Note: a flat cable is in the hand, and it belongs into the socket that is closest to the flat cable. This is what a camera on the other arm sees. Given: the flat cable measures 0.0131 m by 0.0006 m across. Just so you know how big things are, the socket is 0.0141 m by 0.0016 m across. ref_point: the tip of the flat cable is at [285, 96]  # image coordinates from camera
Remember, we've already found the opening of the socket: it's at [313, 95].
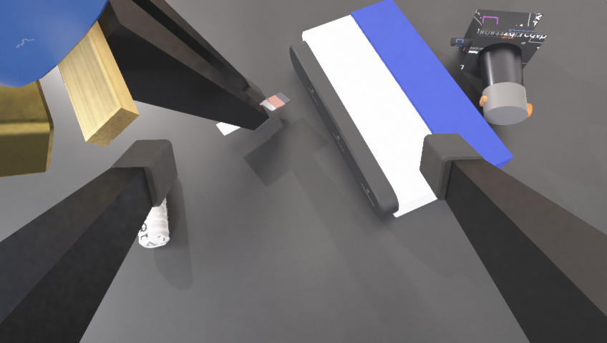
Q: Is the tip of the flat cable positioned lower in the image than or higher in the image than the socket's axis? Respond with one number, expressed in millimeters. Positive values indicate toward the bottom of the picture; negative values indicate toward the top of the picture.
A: -4.9
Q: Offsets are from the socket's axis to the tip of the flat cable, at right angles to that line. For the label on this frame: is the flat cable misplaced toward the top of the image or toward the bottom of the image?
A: Top
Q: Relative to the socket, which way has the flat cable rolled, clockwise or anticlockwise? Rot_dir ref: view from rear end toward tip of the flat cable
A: anticlockwise
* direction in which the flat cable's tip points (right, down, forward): [0.84, -0.48, 0.24]
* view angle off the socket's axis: 77°
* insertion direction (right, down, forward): [0.92, -0.38, 0.13]
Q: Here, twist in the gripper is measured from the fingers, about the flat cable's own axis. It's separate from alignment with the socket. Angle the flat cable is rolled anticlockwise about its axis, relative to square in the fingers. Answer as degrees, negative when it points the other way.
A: 24
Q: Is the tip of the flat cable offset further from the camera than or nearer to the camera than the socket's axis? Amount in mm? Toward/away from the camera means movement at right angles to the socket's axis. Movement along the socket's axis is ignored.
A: Can't tell exactly from this view: somewhere between 4.0 mm nearer and 7.0 mm further. A closer look or another angle would help.
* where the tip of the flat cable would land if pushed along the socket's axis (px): [309, 87]
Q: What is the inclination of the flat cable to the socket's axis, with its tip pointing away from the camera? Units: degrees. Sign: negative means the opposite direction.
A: 7
